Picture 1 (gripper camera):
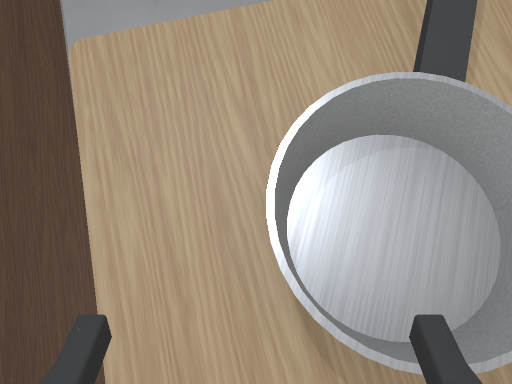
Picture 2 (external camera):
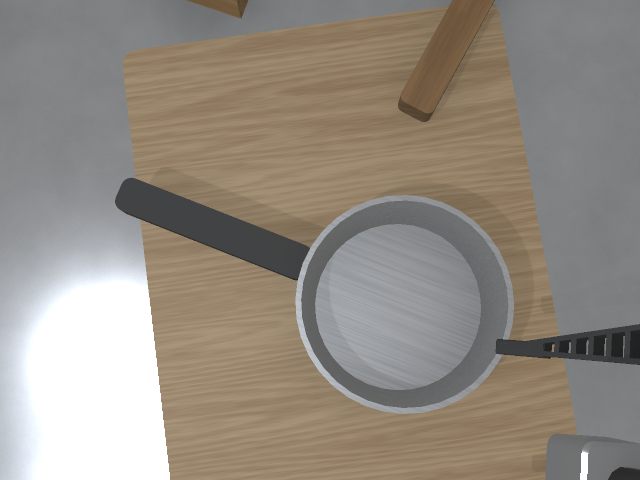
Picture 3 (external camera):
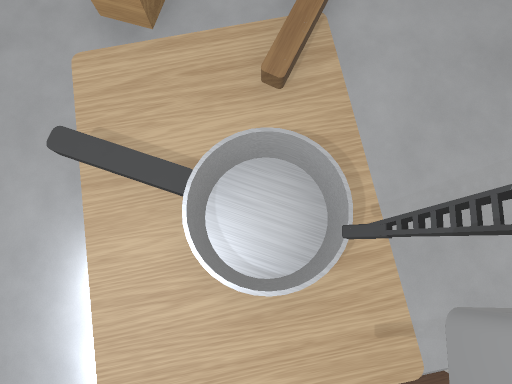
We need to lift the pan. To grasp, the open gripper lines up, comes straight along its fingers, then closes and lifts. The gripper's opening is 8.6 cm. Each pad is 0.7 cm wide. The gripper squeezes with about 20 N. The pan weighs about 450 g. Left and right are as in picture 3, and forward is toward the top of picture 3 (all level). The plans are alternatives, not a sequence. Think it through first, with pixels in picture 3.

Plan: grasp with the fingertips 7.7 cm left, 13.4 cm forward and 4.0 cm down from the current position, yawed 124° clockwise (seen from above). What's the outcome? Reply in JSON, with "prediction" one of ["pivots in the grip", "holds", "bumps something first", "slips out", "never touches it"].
Open fingertips: (186, 100) and (271, 160)
Their height above the table: 5.1 cm
Way in: clear.
Between the pads: nothing. They close 0.3 cm short of it.
Answer: {"prediction": "never touches it"}

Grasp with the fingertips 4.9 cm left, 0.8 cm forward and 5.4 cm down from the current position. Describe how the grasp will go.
Open fingertips: (261, 352) and (265, 234)
Their height above the table: 3.8 cm
Way in: clear.
The fingers overlap it by 1.8 cm from their tips.
Width at the pads: 0.4 cm
Once gripped, the pads press on it about 10° from head-on.
Weight: about 450 g
Center of mass: (255, 209)
That's more twist than the pads can resist.
Answer: It swings in the fingers, since they grip too far from its center of mass.
